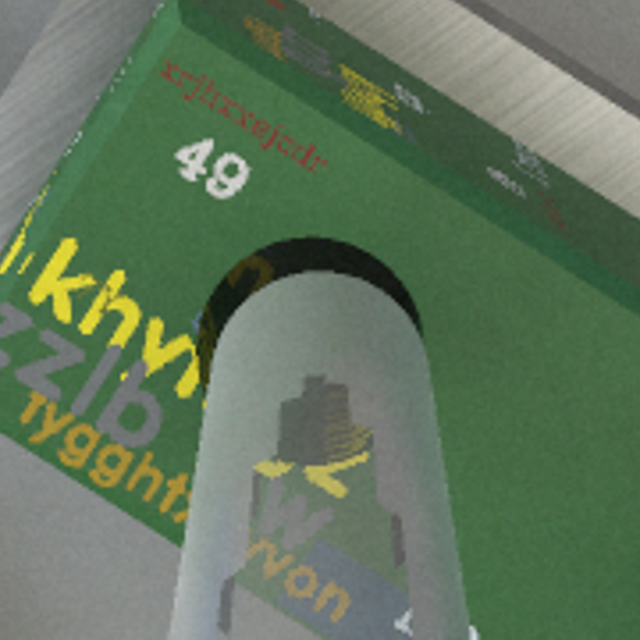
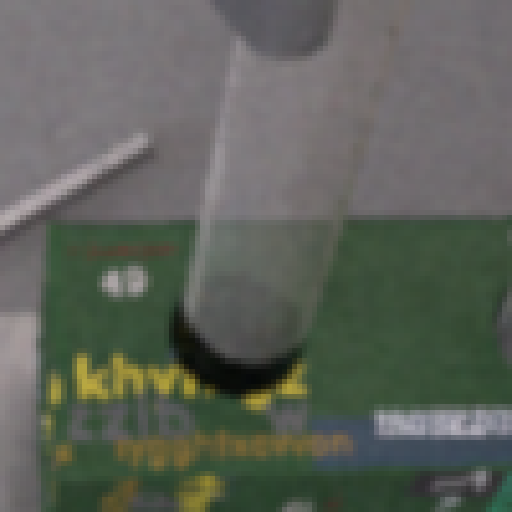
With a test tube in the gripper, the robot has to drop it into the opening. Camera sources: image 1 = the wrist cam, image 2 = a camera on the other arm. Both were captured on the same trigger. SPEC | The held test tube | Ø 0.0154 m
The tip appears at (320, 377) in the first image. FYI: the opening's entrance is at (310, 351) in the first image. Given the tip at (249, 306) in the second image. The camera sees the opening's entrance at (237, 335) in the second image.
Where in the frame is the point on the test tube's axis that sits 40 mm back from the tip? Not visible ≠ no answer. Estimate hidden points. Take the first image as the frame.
(320, 563)
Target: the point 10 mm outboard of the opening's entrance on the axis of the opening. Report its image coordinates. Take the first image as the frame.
(310, 387)
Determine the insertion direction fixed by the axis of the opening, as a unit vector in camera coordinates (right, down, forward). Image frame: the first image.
[0.00, 0.00, 1.00]
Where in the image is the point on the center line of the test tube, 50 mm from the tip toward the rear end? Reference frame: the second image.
(305, 86)
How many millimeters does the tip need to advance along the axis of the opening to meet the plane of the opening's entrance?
7.2 mm
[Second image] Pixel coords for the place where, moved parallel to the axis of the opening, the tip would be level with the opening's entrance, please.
(242, 332)
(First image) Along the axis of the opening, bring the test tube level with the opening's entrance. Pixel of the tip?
(320, 351)
